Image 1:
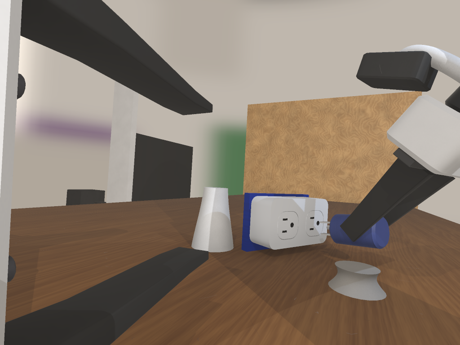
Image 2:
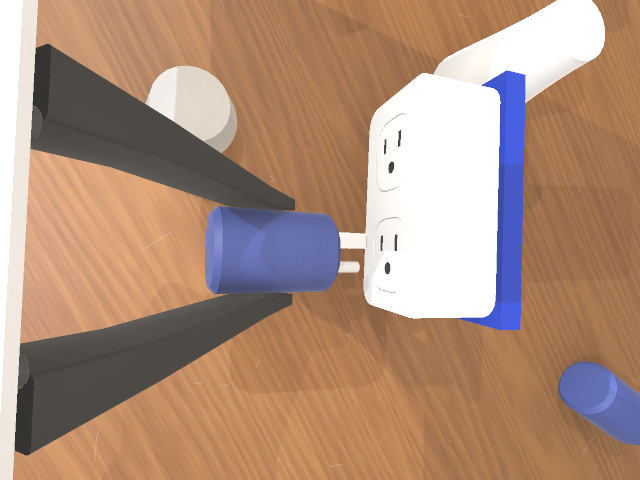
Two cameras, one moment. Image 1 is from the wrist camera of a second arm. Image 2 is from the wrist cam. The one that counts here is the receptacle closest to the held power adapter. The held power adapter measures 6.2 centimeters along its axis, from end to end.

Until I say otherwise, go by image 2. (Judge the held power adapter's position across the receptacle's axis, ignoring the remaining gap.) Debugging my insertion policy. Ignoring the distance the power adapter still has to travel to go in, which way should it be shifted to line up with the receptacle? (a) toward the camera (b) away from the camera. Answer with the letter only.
a
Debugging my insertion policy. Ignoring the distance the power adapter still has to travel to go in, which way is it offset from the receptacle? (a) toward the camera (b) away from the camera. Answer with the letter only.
b
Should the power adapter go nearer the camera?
Yes
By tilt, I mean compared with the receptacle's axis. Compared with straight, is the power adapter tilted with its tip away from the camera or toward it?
It's tilted with its tip away from the camera.
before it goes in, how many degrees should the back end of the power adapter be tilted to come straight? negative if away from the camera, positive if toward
-6°
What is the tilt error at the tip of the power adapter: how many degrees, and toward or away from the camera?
6° away from the camera
